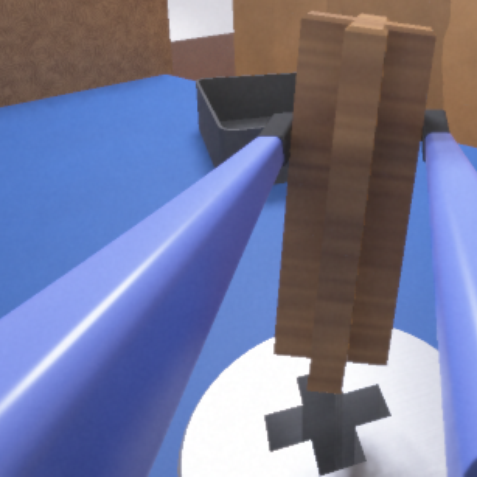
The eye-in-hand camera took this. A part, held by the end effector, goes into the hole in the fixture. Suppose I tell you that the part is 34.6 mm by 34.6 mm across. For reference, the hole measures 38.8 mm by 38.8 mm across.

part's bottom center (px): (332, 352)
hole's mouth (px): (328, 415)
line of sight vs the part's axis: 50 degrees
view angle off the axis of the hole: 43 degrees
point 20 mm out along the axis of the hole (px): (328, 365)
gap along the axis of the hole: 24.6 mm
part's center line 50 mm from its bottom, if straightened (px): (334, 207)
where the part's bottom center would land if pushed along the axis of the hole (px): (331, 414)
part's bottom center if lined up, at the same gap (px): (328, 353)

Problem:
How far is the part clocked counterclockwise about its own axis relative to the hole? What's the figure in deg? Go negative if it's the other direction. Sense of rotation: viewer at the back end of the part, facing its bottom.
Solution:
-21

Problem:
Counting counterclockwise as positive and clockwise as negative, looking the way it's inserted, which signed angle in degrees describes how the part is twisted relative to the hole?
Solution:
-21°

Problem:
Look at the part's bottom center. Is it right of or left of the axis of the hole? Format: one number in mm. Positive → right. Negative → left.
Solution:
1.1

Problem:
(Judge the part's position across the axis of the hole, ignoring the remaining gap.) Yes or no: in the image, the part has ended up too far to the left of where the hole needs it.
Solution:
No

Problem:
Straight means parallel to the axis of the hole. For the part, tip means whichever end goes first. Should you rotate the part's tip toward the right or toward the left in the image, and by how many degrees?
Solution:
Toward the right, 5°

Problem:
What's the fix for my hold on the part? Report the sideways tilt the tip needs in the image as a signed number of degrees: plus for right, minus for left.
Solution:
5°

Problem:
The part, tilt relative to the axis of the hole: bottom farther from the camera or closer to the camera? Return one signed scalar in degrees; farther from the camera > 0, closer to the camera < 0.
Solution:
-1
